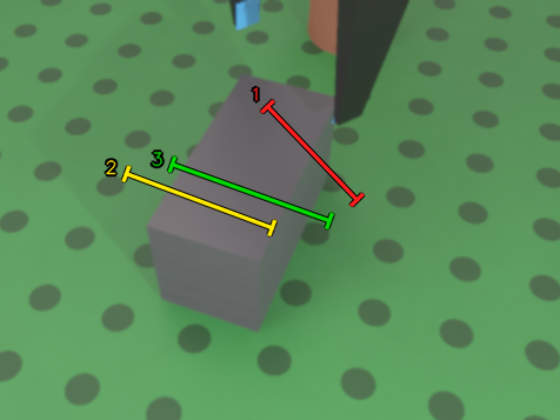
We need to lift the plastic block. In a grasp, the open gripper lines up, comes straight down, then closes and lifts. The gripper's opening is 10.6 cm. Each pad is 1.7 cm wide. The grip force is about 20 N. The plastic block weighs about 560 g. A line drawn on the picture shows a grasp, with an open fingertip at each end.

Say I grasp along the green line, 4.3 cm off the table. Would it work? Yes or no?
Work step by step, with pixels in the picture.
Open fingertips: (172, 164) and (329, 220)
Way in: clear.
The fingers overlap it by 2.8 cm from their tips.
Width at the pads: 6.5 cm
Once gripped, the pads press on it about 5° from head-on.
Weight: about 560 g
Center of mass: (249, 198), 0.3 cm horizontally from the middle of where it's gripped
The pads can hold that.
Answer: Yes
